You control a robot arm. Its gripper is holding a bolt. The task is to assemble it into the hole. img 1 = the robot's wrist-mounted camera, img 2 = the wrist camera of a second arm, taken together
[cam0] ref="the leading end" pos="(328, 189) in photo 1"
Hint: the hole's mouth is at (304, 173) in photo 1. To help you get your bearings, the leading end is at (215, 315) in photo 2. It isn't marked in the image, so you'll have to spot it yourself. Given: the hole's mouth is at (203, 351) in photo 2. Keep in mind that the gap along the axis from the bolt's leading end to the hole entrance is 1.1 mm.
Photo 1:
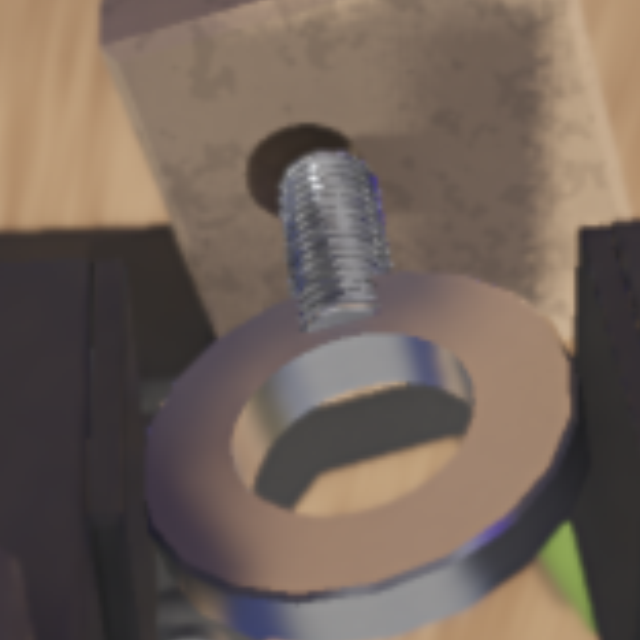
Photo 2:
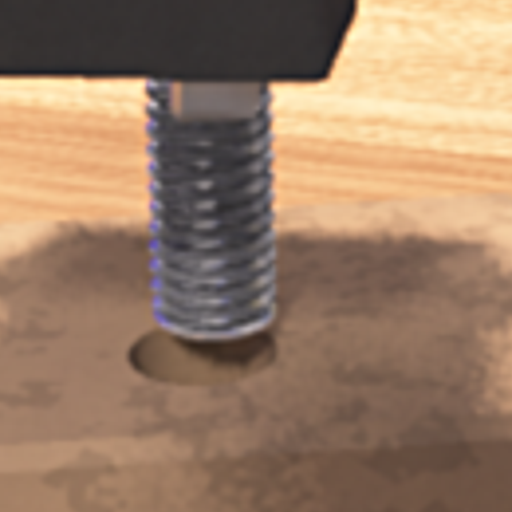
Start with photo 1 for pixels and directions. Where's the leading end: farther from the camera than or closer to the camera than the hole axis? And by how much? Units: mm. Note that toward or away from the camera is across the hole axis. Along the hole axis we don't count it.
0 mm
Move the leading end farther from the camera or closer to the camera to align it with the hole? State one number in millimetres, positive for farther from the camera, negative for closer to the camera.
0
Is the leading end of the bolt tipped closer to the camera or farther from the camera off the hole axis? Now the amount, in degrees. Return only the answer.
1 degree closer
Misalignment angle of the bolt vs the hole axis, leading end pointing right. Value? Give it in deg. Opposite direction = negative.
0
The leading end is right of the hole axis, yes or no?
yes
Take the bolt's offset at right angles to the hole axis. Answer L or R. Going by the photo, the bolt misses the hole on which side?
R
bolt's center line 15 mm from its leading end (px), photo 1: (354, 391)
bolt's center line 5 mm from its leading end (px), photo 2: (211, 197)
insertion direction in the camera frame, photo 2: [0.03, 0.88, 0.48]
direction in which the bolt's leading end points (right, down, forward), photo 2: [0.01, 0.88, 0.48]
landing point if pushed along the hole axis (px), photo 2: (216, 339)
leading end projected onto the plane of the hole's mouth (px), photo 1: (327, 177)
